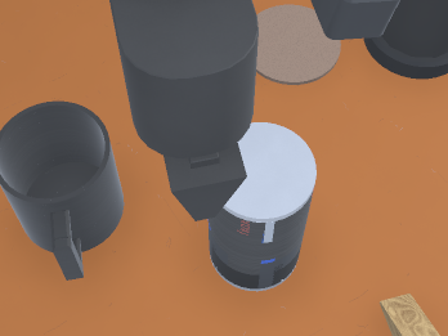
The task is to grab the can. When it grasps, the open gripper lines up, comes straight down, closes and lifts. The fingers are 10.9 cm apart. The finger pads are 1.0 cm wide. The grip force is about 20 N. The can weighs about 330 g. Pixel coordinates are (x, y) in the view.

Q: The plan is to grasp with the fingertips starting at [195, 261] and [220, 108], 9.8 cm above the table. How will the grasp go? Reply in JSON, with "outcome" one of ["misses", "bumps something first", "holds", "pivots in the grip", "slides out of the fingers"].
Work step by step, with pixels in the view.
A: Way in: clear.
The fingers overlap it by 2.4 cm from their tips.
They meet a corner or a slope.
That's too steep for friction to hold.
Answer: {"outcome": "slides out of the fingers"}
